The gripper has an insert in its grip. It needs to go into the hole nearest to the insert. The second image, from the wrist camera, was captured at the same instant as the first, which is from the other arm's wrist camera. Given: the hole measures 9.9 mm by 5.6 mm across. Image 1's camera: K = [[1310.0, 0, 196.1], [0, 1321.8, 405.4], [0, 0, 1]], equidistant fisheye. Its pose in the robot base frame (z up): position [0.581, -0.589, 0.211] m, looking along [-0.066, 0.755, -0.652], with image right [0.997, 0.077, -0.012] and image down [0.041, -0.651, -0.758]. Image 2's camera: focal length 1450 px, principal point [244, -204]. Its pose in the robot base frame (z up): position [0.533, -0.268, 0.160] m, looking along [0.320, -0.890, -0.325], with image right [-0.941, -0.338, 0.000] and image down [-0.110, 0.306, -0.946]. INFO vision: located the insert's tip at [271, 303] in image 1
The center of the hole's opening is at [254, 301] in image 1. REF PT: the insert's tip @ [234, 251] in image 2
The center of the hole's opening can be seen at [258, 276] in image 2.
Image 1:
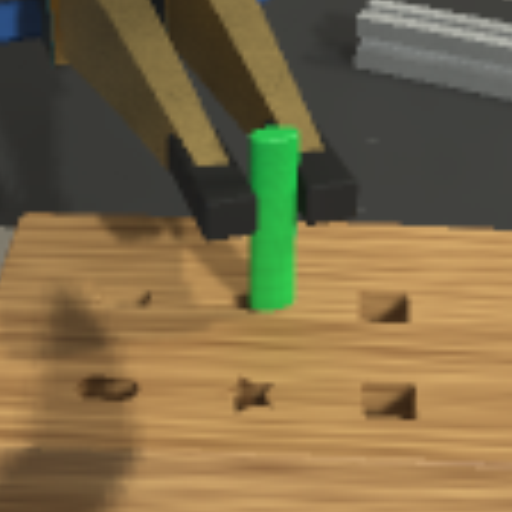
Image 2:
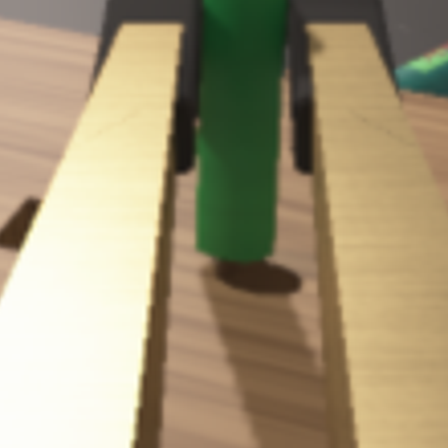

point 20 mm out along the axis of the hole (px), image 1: [255, 212]
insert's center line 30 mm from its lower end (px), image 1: [273, 174]
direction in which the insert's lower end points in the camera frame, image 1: [0.03, 0.69, 0.73]
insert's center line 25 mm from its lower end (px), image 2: [243, 32]
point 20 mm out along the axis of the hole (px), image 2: [258, 109]
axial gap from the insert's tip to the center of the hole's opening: 1.0 mm
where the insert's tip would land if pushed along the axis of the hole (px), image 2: [234, 260]
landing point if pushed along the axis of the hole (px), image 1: [271, 308]
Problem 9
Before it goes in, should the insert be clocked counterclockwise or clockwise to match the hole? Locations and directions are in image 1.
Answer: clockwise
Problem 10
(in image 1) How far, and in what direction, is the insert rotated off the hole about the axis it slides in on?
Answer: 15 degrees counterclockwise
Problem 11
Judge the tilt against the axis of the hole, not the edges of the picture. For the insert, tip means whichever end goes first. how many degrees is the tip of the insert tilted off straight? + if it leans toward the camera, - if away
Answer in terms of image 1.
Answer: -6°
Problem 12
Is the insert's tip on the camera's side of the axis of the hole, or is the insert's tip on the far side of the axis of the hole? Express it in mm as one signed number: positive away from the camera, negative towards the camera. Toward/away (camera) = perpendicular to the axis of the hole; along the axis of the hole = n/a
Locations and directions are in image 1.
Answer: -1.9
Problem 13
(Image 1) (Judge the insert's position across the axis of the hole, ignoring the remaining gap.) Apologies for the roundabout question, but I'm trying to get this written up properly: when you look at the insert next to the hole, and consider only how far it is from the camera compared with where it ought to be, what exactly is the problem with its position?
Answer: It's too close to the camera
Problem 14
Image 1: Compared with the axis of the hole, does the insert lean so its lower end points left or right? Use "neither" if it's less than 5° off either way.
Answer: neither
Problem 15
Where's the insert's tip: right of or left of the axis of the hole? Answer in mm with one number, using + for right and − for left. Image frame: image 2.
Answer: -2.5
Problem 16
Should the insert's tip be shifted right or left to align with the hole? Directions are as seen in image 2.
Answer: right
